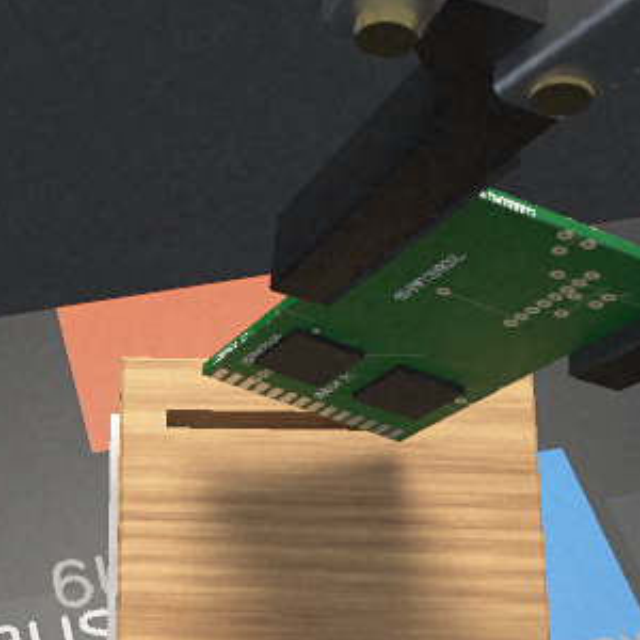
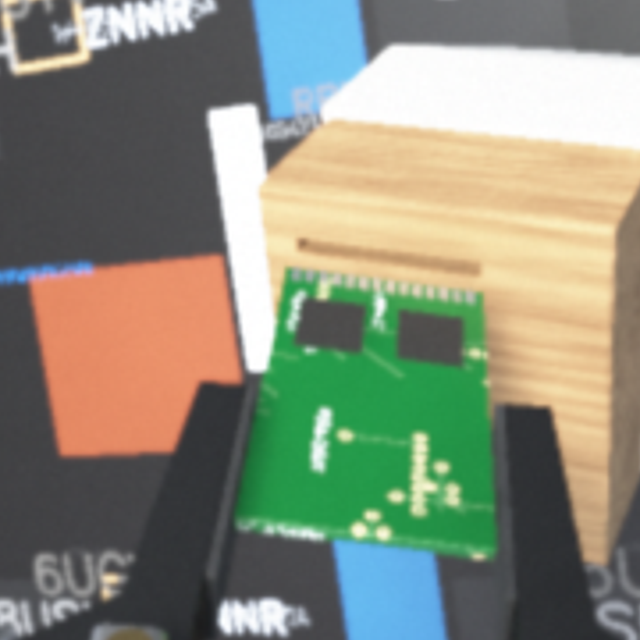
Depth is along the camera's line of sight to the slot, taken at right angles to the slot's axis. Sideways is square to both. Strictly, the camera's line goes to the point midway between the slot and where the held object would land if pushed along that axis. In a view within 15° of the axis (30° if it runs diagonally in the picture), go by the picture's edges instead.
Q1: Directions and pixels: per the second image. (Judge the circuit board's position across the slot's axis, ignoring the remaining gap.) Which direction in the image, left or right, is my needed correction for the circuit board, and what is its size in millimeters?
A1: Left, 2.1 mm
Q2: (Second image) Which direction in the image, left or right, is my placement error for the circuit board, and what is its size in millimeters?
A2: Right, 2.1 mm
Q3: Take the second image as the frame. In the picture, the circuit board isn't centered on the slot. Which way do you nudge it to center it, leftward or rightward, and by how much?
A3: Leftward, 2.1 mm
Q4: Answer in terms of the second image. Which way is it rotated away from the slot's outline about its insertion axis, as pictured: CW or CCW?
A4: CW
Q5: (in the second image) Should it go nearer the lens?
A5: No
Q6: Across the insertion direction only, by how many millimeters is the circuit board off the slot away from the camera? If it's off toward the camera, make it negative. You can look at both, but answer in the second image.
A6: -1.4 mm
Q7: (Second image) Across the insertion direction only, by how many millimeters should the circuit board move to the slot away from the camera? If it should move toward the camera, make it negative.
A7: +1.4 mm
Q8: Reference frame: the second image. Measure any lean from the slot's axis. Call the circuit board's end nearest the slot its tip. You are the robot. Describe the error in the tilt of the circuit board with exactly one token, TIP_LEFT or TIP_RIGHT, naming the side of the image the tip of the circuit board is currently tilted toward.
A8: TIP_LEFT
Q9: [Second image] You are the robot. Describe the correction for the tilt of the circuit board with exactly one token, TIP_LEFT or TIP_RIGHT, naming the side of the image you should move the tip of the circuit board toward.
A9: TIP_RIGHT
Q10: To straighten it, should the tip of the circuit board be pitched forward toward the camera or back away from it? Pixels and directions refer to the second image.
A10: The tip should be pitched forward toward the camera.
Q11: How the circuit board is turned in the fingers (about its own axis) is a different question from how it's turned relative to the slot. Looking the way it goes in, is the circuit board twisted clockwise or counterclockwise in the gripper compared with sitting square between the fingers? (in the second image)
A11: It's twisted clockwise in the gripper.
